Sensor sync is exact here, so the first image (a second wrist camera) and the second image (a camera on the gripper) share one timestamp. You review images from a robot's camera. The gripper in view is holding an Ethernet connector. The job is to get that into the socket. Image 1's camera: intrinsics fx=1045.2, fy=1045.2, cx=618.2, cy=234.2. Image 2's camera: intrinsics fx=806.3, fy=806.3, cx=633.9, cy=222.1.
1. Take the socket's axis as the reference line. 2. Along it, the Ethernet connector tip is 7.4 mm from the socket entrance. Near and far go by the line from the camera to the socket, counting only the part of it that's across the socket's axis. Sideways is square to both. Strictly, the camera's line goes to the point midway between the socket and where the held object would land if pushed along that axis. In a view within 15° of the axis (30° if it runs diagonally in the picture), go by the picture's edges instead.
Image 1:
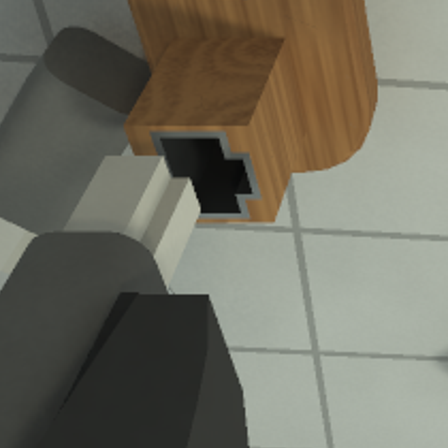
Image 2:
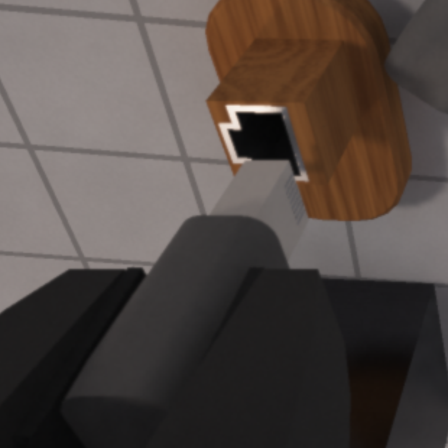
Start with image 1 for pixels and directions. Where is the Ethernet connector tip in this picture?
[149, 193]
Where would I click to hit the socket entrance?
[201, 176]
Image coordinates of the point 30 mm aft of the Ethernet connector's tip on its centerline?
[52, 388]
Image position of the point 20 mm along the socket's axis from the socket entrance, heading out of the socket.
[151, 287]
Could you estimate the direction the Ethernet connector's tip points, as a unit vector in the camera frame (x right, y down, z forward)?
[-0.02, -0.67, 0.74]
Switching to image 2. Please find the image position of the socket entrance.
[268, 144]
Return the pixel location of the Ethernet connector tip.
[278, 190]
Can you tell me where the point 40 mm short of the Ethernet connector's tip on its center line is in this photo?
[157, 399]
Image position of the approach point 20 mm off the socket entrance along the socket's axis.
[217, 225]
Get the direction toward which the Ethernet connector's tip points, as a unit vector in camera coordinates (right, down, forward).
[0.02, -0.64, 0.77]
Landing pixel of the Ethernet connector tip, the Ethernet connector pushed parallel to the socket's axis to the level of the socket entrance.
[294, 162]
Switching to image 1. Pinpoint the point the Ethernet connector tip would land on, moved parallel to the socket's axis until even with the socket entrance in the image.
[168, 155]
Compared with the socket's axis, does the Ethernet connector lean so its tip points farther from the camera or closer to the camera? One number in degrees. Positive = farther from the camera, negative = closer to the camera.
0
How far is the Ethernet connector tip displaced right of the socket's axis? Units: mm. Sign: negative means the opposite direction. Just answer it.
-4.5
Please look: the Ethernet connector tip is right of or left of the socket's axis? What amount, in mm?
Left, 4.5 mm
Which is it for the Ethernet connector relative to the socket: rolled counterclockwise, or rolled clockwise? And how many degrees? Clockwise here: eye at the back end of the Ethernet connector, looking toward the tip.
Counterclockwise, 1°
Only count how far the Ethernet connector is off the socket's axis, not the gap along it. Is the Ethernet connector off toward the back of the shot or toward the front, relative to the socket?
Toward the front
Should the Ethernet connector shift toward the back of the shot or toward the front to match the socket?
Toward the back
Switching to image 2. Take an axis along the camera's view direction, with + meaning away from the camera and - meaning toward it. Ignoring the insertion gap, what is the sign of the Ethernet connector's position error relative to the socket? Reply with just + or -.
+
